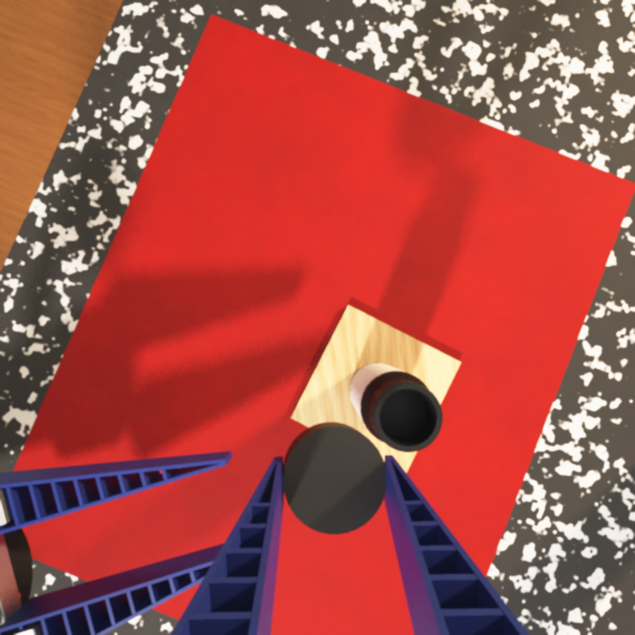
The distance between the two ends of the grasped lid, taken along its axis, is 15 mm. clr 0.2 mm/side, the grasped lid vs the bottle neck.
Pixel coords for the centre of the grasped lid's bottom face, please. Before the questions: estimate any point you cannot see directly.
x=330, y=470

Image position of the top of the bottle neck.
x=408, y=417

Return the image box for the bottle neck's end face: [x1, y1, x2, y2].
[374, 383, 441, 451]

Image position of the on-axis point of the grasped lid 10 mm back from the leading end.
x=333, y=476

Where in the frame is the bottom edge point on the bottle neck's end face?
x=408, y=451

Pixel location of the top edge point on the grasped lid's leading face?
x=330, y=421

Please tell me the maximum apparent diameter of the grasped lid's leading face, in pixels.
99 px

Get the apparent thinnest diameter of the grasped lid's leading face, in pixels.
94 px

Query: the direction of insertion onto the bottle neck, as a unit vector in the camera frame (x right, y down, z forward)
[0.00, 0.05, 1.00]

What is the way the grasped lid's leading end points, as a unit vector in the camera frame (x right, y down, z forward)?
[-0.08, 0.11, 0.99]

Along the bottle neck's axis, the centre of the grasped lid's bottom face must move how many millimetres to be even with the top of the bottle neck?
Unclear from nearly end-on: probably 13 to 35 mm. A side view would settle it.

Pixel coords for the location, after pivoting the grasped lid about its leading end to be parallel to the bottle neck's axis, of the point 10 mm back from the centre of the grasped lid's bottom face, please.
x=331, y=478

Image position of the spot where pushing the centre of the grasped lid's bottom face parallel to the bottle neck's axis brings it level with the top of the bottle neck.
x=328, y=451

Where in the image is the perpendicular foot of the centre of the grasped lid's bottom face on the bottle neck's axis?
x=423, y=430

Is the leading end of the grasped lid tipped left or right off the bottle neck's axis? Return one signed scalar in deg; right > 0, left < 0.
-4.7

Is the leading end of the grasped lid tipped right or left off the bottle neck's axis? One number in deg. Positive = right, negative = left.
-4.7

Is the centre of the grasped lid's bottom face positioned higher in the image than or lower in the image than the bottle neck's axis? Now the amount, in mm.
lower, 15 mm

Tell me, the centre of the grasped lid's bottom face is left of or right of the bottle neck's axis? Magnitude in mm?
left, 34 mm

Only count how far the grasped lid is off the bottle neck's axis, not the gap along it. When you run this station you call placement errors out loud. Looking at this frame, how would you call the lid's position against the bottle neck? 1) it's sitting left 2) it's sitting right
1

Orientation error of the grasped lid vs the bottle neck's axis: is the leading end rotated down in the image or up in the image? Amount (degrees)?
down, 3.8°

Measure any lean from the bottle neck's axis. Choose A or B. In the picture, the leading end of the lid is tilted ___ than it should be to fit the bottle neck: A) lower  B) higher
A
